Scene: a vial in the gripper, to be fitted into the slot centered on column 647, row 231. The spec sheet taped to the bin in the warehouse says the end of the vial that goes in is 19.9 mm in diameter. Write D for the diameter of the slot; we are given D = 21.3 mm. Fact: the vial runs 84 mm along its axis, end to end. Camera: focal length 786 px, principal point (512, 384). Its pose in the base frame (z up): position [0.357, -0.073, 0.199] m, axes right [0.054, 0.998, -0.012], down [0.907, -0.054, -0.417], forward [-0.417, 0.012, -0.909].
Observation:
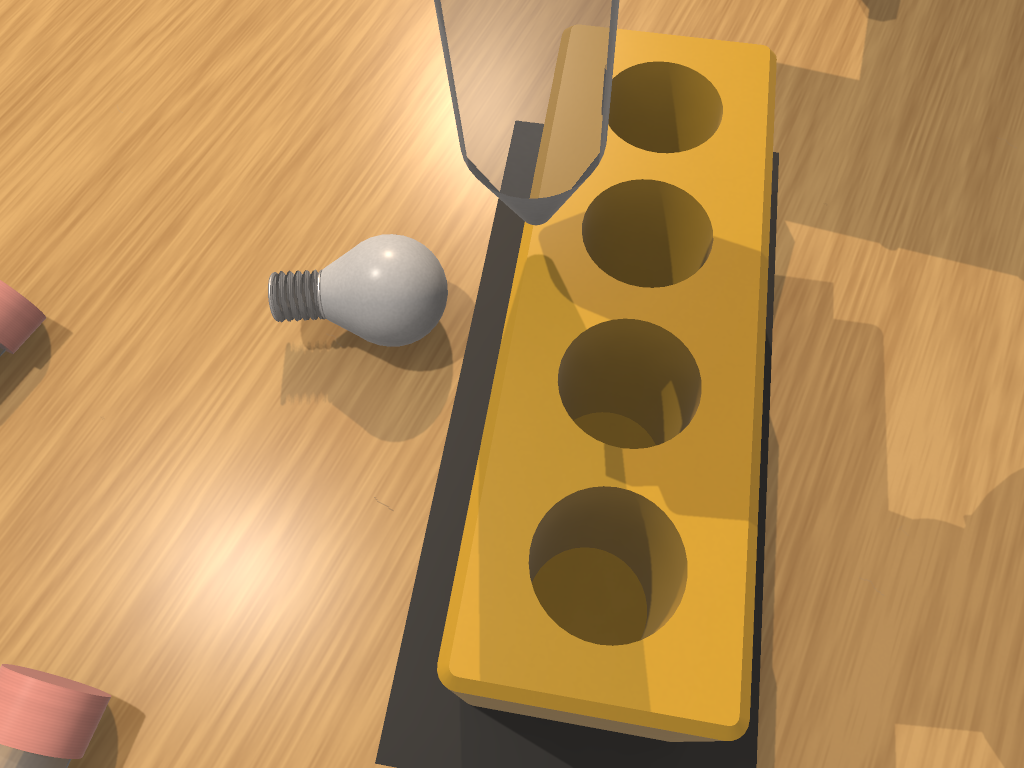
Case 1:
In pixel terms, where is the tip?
(536, 211)
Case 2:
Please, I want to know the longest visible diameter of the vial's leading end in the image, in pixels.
32 px
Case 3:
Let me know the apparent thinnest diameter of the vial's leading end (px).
27 px
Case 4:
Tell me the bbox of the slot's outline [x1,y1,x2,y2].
[581, 179, 713, 287]
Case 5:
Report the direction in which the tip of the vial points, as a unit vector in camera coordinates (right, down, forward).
[0.05, 0.36, 0.93]
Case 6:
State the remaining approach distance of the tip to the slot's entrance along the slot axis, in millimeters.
6 mm
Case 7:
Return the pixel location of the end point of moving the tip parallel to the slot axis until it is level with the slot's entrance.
(535, 232)
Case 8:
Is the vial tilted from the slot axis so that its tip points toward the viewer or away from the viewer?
away
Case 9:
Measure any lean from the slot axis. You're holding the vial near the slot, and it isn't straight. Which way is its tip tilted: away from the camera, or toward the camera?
away
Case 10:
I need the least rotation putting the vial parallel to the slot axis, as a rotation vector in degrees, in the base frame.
[-3, -3, 0]
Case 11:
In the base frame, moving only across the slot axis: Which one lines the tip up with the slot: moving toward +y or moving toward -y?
+y
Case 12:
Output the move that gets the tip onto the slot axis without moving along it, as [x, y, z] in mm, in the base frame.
[0.9, 18.1, 0.0]
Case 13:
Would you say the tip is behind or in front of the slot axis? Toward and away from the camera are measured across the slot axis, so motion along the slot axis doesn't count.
in front
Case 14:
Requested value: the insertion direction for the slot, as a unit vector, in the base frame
[0.00, 0.00, -1.00]
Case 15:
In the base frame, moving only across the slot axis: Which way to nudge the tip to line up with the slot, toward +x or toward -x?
+x
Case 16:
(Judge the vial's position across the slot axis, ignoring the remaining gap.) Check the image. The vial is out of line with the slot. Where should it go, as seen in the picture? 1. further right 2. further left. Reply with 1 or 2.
1
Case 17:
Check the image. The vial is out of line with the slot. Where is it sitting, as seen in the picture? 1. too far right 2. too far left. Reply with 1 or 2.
2
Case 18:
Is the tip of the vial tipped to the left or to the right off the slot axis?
right
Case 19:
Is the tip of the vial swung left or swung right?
It's swung right.
